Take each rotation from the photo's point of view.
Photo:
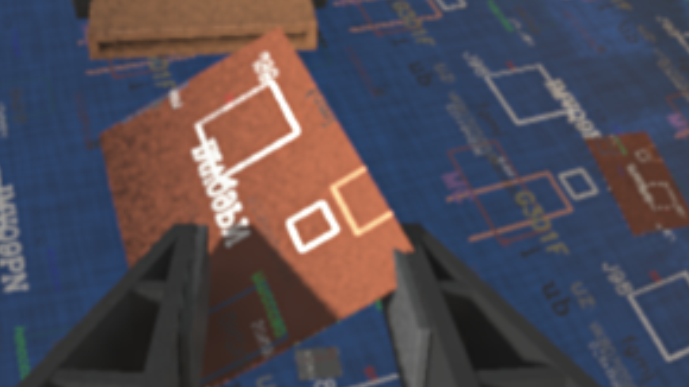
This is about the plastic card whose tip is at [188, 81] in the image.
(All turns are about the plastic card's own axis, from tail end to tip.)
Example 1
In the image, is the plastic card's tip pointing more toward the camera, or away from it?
Away
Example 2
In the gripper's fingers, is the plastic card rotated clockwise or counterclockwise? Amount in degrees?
Counterclockwise, 26.7 deg
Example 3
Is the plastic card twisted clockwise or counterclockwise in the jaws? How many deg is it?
Counterclockwise, 26.7 deg
